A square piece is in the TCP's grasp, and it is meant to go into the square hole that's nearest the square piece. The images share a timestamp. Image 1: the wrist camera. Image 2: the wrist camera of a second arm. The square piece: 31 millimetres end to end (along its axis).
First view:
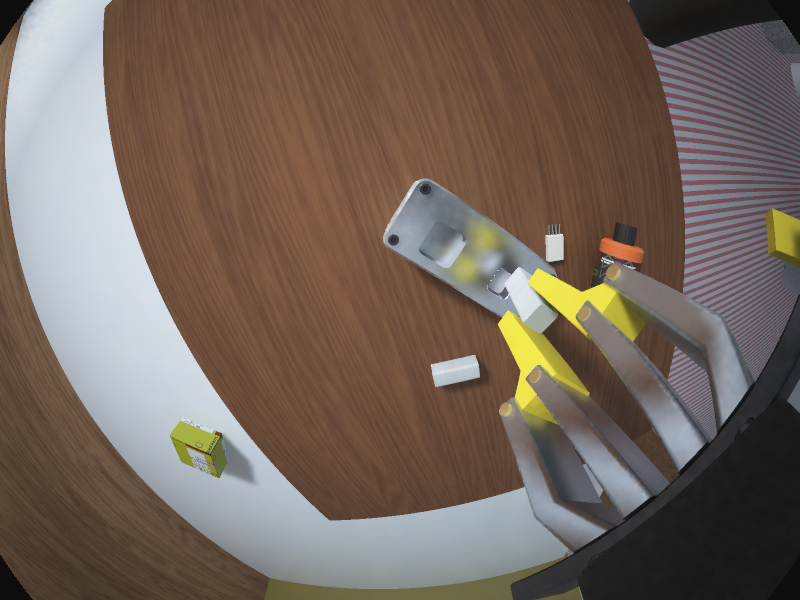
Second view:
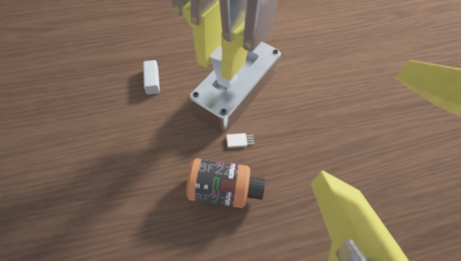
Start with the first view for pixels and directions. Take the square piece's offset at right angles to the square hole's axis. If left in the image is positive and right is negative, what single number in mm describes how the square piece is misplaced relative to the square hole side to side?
-5 mm
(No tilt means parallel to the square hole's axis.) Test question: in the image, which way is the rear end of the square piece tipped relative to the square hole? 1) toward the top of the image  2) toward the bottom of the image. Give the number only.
2
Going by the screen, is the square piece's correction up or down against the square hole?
The correction is down on the screen.
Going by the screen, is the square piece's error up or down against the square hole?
The error is up on the screen.
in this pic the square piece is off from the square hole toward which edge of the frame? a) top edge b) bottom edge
a
